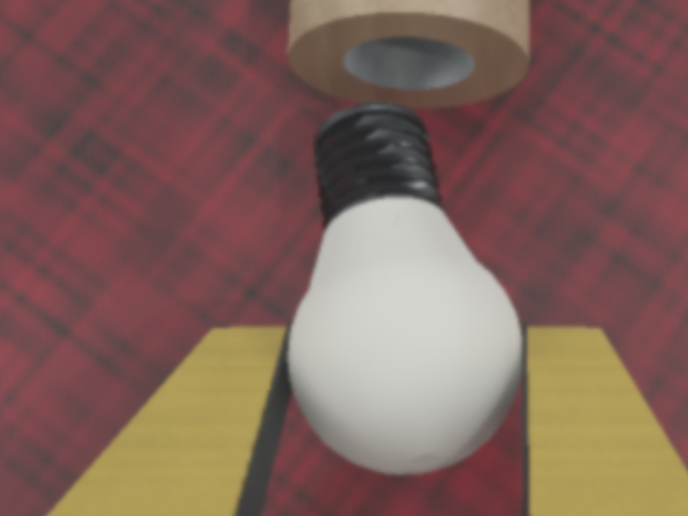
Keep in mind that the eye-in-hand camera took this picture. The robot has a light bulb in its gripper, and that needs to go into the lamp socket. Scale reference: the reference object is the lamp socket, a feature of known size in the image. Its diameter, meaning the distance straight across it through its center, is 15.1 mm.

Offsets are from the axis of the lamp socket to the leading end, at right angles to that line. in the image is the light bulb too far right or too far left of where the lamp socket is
too far left

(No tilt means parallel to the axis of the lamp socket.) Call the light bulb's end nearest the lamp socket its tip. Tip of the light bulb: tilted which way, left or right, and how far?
9° to the left

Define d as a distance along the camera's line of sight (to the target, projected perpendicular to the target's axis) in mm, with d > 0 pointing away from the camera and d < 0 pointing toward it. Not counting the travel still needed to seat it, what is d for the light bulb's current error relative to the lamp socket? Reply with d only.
5.8

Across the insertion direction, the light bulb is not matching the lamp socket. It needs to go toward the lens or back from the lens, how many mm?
Toward the lens, 5.8 mm.

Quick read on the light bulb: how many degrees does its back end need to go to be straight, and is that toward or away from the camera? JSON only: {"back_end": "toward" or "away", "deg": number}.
{"back_end": "away", "deg": 17}

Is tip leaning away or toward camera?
away

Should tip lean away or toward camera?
toward
